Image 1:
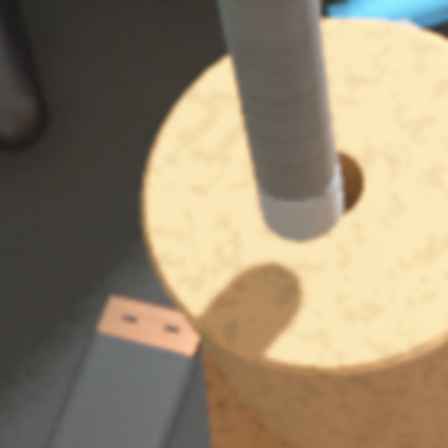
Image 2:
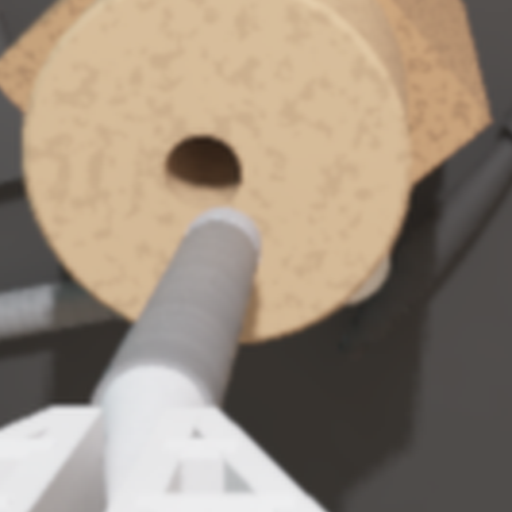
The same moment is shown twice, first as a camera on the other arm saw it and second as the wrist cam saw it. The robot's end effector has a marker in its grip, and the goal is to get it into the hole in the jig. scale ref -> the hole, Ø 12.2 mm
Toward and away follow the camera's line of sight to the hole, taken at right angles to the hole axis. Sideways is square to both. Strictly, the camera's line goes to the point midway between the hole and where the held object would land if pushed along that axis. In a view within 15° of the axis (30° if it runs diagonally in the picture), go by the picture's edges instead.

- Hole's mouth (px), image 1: (324, 184)
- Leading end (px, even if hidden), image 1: (302, 211)
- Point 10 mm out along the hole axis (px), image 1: (312, 154)
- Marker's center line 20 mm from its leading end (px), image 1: (289, 130)
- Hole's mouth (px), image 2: (203, 172)
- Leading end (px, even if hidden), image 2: (223, 245)
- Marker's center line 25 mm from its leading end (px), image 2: (210, 278)
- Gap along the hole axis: 10 mm
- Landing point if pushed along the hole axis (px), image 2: (229, 224)
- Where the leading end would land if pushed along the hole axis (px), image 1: (315, 240)
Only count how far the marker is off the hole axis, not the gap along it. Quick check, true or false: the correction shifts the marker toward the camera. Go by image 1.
False
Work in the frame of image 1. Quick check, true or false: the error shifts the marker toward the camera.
True
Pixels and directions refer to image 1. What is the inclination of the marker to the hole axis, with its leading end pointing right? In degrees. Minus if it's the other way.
-8
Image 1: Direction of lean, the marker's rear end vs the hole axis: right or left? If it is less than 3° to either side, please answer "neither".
Right
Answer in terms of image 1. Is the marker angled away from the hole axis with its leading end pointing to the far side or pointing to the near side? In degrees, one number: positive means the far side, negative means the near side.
-4
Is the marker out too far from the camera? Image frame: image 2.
Yes
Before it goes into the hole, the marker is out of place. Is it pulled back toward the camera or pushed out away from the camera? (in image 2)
Pushed out
